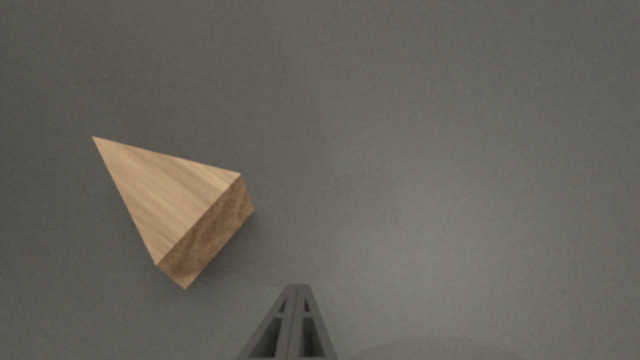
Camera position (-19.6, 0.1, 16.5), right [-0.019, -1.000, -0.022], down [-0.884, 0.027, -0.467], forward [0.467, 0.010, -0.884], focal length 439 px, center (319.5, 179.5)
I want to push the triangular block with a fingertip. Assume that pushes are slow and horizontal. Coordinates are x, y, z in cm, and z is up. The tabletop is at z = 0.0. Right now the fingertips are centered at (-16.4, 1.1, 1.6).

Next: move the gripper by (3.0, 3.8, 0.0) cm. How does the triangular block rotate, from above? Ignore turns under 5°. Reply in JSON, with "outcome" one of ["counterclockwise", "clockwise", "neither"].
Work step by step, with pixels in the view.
The push goes from (299, 303) to (196, 223).
In the view, it goes mostly left.
The center of mass is at (175, 207).
The push's line passes through the center of mass.
Pushing left, through the center of mass, slides it with almost no turn.
Answer: {"outcome": "neither"}

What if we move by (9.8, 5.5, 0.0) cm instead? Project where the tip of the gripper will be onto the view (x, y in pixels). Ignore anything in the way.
(173, 80)

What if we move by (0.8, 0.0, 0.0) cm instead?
(298, 279)
